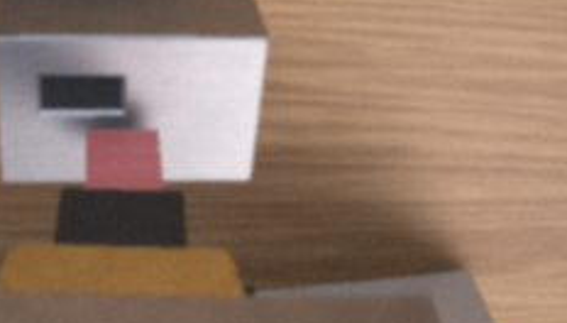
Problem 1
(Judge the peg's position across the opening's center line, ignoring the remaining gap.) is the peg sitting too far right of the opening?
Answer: yes

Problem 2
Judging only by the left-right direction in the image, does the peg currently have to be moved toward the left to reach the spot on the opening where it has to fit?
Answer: Yes

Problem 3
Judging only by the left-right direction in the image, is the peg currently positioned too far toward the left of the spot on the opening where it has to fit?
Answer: No

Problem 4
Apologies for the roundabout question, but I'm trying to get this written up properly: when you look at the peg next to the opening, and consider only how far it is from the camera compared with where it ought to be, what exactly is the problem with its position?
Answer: It's too far from the camera

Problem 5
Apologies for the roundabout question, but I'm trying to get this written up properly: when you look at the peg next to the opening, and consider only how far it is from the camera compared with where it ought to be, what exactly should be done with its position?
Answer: Move it closer to the camera

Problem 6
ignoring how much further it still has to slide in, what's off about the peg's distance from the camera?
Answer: it's too far
